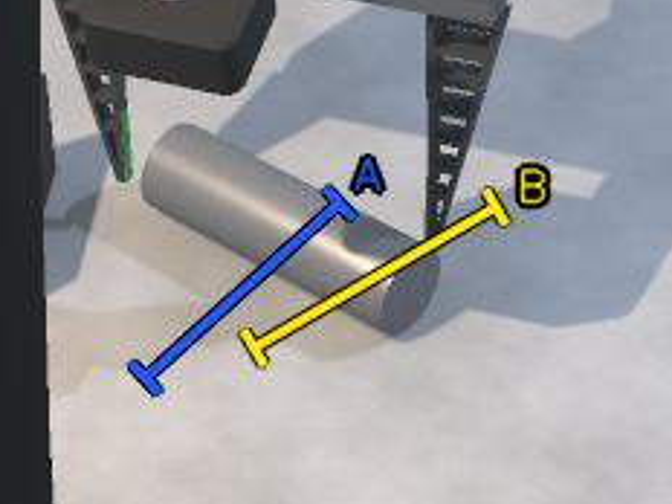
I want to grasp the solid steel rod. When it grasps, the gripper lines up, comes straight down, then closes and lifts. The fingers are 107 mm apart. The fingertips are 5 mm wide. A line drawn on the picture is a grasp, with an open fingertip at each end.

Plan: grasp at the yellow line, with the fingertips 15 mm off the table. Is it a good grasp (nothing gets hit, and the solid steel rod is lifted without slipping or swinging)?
No.
